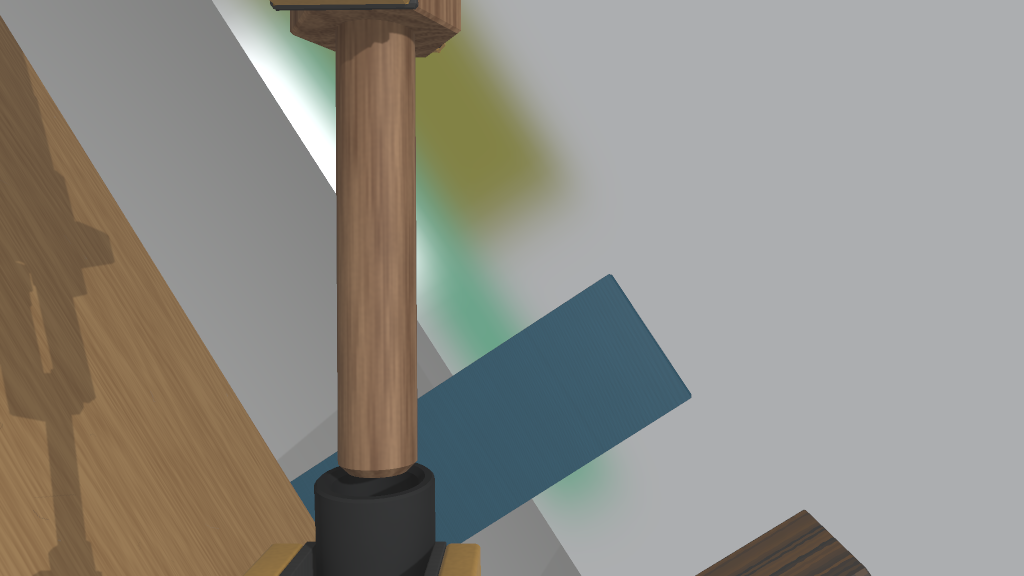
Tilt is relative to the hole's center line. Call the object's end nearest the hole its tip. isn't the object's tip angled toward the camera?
yes
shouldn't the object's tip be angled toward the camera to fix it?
no
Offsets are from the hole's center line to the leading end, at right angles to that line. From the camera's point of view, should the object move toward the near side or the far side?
Toward the near side.
